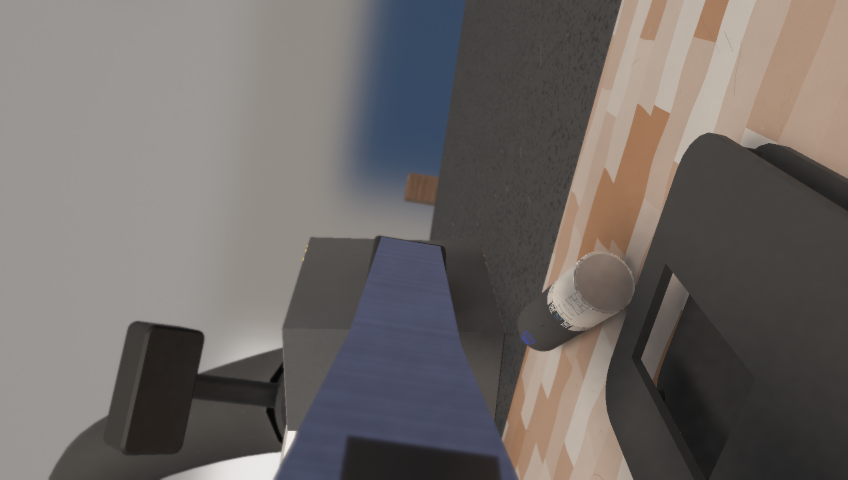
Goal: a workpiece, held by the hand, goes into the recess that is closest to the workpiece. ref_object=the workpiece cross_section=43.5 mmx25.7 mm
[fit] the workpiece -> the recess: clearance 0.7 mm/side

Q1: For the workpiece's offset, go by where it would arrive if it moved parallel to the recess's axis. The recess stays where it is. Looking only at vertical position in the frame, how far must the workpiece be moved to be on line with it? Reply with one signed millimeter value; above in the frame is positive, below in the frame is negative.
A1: -2 mm
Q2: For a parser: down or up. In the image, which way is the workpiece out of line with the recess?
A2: up
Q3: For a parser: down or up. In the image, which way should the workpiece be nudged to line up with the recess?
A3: down
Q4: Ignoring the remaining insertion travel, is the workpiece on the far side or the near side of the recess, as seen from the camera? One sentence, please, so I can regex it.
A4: It is on the far side.
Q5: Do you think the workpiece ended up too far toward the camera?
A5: No
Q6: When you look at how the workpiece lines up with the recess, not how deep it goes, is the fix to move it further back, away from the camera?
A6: No
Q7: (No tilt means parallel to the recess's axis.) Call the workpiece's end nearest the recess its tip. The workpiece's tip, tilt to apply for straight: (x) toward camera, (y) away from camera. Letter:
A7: y
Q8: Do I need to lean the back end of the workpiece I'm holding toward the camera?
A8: Yes.
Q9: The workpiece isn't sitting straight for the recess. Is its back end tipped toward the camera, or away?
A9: Away
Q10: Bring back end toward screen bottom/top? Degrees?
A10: Toward screen top, 6.9°
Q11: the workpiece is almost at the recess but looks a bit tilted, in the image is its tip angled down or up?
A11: its tip is angled up.
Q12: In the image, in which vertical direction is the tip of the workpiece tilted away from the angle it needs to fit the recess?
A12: Up
